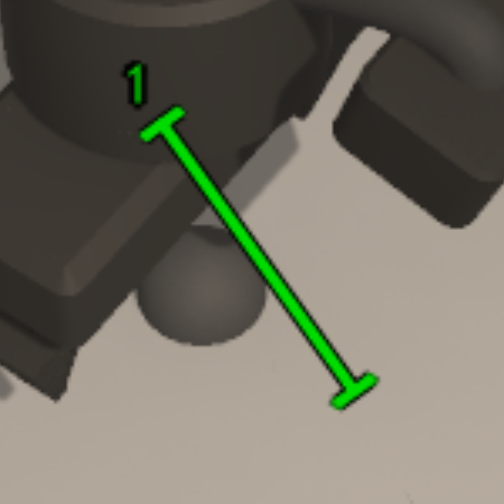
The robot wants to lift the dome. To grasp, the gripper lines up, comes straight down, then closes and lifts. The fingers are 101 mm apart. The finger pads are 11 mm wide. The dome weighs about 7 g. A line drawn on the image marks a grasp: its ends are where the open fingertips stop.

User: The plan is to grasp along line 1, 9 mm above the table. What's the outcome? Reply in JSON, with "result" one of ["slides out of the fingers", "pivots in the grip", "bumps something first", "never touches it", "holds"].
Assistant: {"result": "slides out of the fingers"}
